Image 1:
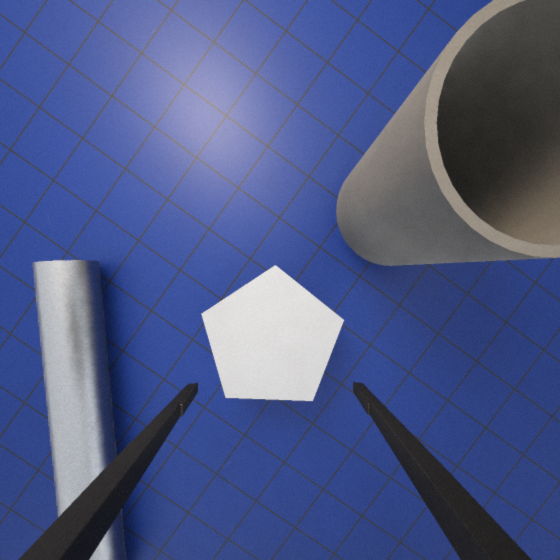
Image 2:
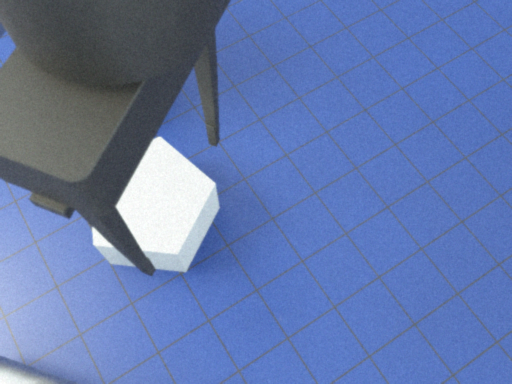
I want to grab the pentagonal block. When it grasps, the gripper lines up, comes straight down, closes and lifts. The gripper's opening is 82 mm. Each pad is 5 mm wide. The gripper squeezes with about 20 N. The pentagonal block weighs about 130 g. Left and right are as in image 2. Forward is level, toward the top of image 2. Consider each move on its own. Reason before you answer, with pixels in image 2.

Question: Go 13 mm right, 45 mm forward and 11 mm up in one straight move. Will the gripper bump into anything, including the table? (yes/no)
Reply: Path of the gripper's tip: (184, 203) to (208, 125)
Height above the table: 42 mm to 53 mm
Nothing is in the way.
Answer: no

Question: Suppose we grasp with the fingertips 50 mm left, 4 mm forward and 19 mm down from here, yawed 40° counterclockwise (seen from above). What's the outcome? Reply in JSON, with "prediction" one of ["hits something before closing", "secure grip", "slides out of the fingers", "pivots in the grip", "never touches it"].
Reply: Open fingertips: (94, 154) and (121, 272)
Their height above the table: 23 mm
Way in: clear.
The fingers overlap it by 14 mm from their tips.
Width at the pads: 53 mm
Once gripped, the pads press on it about 20° from head-on.
Weight: about 130 g
Center of mass: (152, 208), 27 mm horizontally from the middle of where it's gripped
The pads can hold that.
Answer: {"prediction": "secure grip"}

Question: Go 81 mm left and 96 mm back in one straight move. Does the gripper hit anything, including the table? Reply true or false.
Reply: Path of the gripper's tip: (184, 203) to (11, 380)
Height above the table: 42 mm to 42 mm
Nothing is in the way.
Answer: false

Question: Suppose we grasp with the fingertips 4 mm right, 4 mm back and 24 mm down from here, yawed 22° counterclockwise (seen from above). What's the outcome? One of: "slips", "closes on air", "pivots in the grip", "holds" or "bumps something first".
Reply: Open fingertips: (198, 165) and (192, 290)
Their height above the table: 18 mm
Way in: clear.
The fingers overlap it by 19 mm from their tips.
They meet a corner or a slope.
That's too steep for friction to hold.
Answer: slips

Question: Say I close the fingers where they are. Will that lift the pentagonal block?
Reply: Open fingertips: (152, 267) and (212, 145)
Their height above the table: 42 mm
Way in: clear.
Between the pads: nothing. They close 5 mm short of it.
Answer: No

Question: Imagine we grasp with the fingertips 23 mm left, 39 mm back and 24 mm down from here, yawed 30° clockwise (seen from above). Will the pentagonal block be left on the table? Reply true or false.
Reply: Open fingertips: (85, 325) and (203, 240)
Their height above the table: 18 mm
Way in: clear.
The fingers overlap it by 19 mm from their tips.
They only catch its edge, so the first finger pushes it aside.
Answer: true

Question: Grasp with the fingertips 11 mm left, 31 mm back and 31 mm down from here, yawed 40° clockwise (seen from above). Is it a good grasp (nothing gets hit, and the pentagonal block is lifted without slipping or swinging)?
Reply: Open fingertips: (105, 302) and (229, 240)
Their height above the table: 11 mm
Way in: clear.
The fingers overlap it by 26 mm from their tips.
They meet a corner or a slope.
That's too steep for friction to hold.
Answer: No.
